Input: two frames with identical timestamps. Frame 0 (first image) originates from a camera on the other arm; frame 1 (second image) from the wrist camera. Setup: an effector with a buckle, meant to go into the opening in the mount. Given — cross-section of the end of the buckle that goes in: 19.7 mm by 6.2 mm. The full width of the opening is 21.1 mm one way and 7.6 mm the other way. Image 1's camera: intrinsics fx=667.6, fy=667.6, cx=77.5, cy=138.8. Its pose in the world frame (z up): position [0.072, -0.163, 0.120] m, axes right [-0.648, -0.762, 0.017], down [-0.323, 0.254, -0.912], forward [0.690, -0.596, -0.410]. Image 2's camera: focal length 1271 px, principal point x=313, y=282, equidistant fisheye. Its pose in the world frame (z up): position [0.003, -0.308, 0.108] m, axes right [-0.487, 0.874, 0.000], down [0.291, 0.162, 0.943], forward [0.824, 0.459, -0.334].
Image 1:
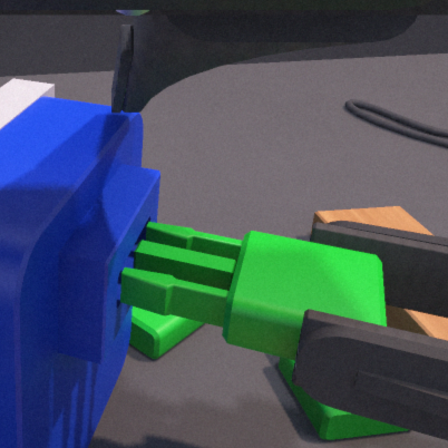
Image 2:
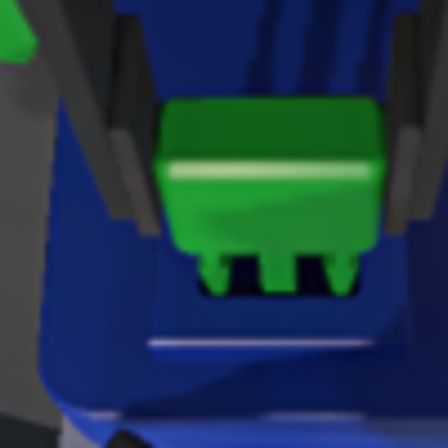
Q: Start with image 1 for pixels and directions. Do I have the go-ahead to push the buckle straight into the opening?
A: Yes. It's lined up and straight, so slide it straight in.
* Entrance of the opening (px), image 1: x=134, y=259
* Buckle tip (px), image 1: x=135, y=259
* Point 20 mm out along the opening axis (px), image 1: x=248, y=285
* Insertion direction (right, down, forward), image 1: [-0.94, -0.16, 0.31]
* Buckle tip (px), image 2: x=279, y=269
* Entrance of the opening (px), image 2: x=279, y=270
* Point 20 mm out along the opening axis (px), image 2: x=275, y=210
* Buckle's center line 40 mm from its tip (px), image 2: x=269, y=132
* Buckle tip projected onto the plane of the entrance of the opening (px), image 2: x=279, y=270
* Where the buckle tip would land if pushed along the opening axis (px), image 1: x=134, y=259

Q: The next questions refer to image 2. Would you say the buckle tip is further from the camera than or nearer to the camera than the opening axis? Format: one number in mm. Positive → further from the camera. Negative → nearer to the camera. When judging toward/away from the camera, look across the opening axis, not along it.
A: 0.0

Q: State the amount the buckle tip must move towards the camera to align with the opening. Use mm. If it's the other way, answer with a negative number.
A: 0.0
